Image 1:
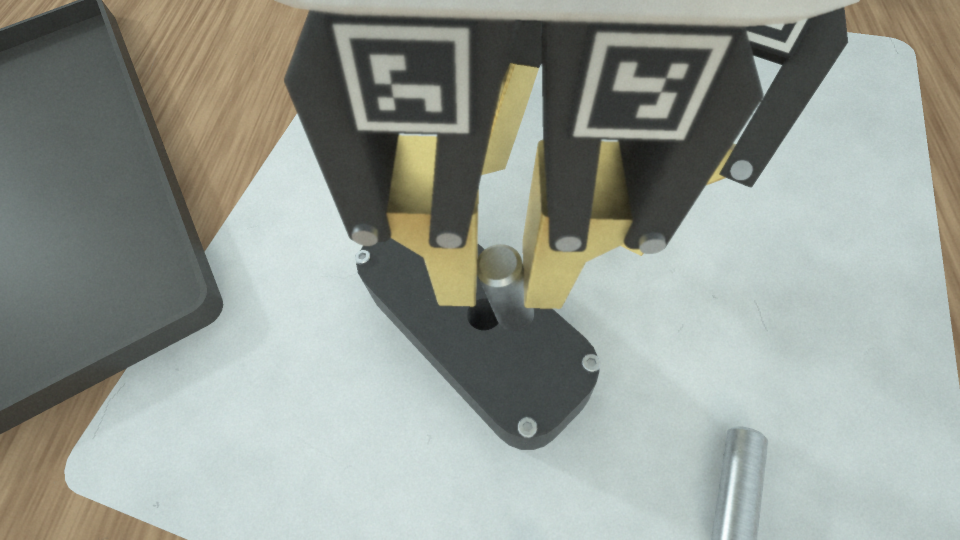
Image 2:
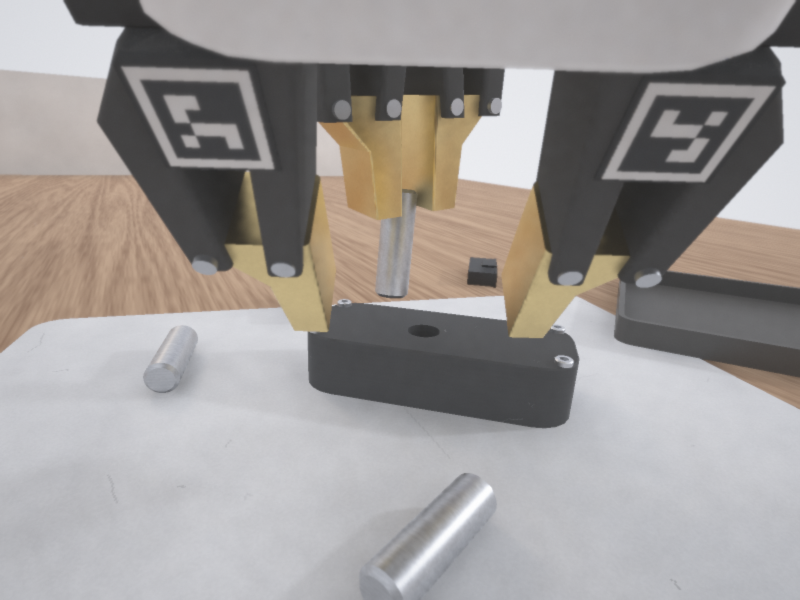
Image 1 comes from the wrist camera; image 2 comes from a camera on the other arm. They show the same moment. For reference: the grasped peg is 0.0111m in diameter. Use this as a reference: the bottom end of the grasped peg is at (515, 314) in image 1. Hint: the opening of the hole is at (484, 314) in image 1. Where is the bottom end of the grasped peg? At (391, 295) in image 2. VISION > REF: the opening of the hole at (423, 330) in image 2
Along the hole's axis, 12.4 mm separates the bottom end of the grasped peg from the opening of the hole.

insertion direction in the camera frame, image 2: [-0.04, 0.95, 0.32]
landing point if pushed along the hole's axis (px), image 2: (389, 329)
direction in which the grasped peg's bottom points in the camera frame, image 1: [0.18, 0.42, 0.89]
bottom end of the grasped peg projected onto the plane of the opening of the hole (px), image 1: (516, 331)
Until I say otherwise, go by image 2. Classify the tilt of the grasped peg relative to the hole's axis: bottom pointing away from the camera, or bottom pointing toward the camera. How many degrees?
toward, 7°
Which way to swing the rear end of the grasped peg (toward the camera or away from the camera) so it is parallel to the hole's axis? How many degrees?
toward, 7°
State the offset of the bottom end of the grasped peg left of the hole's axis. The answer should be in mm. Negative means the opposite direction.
11.8
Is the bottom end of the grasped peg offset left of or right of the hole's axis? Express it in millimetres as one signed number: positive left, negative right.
11.8
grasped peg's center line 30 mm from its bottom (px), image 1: (501, 272)
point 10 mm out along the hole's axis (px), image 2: (425, 303)
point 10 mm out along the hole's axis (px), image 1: (482, 300)
